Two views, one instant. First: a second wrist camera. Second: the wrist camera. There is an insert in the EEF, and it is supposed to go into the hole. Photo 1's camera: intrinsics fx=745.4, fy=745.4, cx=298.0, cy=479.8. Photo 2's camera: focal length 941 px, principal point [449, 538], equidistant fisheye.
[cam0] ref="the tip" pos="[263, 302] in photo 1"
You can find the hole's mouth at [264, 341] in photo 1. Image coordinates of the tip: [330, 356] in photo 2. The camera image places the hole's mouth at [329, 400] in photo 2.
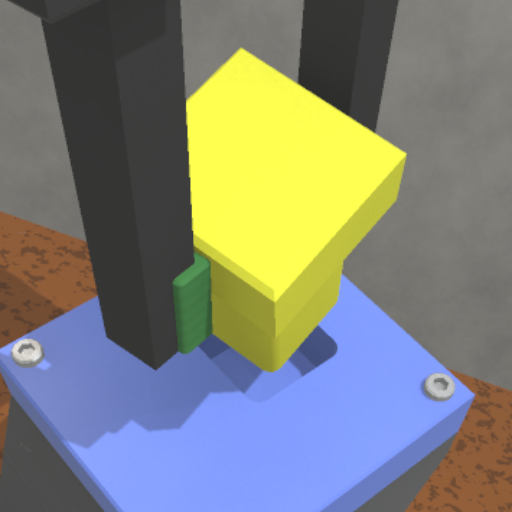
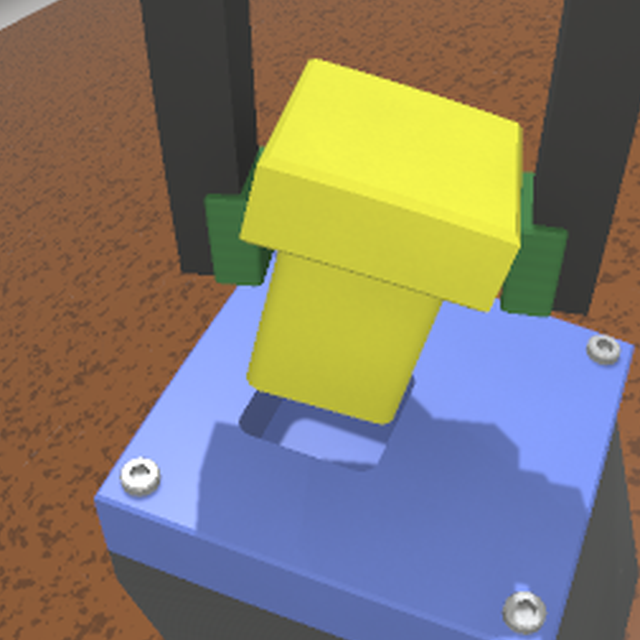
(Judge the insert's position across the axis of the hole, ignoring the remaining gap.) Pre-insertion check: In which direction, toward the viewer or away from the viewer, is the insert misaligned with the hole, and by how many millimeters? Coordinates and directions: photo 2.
Toward the viewer, 0.9 mm
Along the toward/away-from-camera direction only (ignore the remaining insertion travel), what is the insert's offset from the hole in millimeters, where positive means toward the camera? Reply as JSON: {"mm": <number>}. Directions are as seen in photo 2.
{"mm": 0.9}
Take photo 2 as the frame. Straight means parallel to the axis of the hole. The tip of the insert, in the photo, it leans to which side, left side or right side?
left
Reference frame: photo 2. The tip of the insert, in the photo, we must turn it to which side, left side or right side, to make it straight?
right
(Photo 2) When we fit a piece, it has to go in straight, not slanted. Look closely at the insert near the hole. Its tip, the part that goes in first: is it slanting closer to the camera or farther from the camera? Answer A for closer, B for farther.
A
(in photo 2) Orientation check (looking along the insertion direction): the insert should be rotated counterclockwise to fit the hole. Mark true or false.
False
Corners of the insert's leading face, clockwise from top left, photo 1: [254, 233], [343, 294], [272, 377], [181, 311]
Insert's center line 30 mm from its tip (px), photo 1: [258, 205]
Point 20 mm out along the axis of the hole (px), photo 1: [267, 273]
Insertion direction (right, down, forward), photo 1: [-0.06, 0.47, 0.88]
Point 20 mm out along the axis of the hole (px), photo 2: [335, 309]
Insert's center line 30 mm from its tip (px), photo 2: [385, 195]
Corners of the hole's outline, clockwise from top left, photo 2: [291, 333], [420, 374], [371, 476], [232, 429]
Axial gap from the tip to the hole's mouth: 11.0 mm
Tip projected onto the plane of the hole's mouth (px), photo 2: [326, 404]
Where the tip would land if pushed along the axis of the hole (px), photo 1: [262, 338]
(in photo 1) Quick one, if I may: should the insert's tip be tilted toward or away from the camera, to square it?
Toward
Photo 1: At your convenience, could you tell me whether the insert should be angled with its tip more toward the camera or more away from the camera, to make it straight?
Toward
